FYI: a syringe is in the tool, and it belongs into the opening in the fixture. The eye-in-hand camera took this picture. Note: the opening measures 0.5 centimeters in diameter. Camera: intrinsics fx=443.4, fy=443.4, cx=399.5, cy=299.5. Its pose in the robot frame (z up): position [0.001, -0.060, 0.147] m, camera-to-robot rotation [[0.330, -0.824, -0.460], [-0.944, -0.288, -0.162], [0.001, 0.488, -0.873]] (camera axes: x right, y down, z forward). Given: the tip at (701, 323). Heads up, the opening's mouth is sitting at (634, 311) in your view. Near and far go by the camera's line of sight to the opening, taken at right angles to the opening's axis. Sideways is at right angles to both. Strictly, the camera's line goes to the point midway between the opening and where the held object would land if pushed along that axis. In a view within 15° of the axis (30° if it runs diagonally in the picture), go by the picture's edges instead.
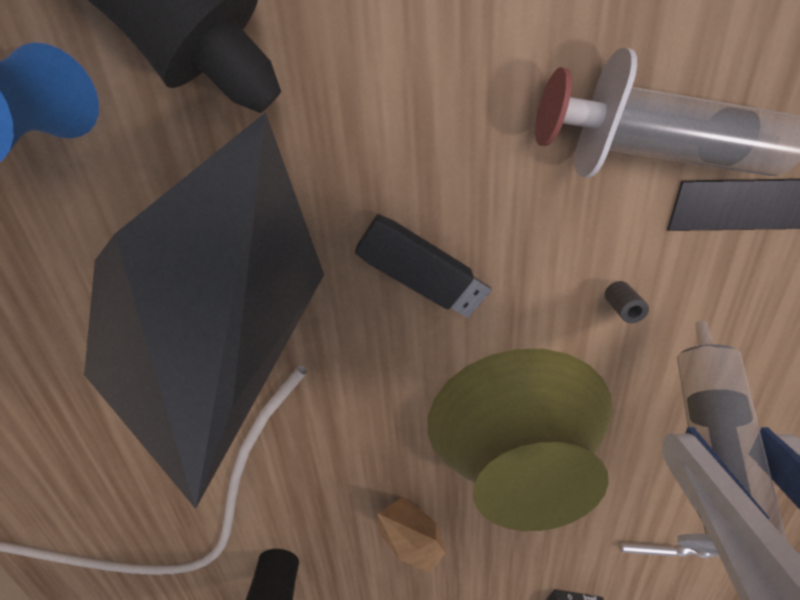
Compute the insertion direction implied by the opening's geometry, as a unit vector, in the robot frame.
[0.00, 0.00, -1.00]
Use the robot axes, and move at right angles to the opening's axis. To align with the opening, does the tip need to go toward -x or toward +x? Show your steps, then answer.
Move toward the bottom of the picture ≈ 12.2 mm, along [-0.93, 0.37, 0.00]
Move away from the viewer ≈ -15.7 mm, along [-0.37, -0.93, 0.00]
x: 12.2 × -0.93 + -15.7 × -0.37 = -5.5 mm
So: -x
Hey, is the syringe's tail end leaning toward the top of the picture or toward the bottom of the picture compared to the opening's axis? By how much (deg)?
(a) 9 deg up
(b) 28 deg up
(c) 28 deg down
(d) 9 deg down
c
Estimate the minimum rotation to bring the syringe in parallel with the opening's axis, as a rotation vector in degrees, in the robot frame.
[2, 30, 0]
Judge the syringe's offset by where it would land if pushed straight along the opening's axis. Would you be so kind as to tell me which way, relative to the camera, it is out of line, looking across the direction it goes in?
Away from the camera
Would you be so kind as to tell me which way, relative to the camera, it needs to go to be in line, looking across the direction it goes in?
Toward the camera
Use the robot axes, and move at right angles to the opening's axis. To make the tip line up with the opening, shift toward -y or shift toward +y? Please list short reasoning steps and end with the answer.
Move toward the bottom of the picture ≈ 12.2 mm, along [-0.93, 0.37, 0.00]
Move away from the viewer ≈ -15.7 mm, along [-0.37, -0.93, 0.00]
y: 12.2 × 0.37 + -15.7 × -0.93 = 19.1 mm
So: +y
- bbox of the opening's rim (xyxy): [627, 305, 642, 317]
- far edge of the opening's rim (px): (639, 315)
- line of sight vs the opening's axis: 41 deg
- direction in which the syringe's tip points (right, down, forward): [0.19, -0.83, 0.53]
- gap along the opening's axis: 5.9 mm
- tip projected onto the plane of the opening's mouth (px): (691, 314)
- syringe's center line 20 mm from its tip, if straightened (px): (741, 359)
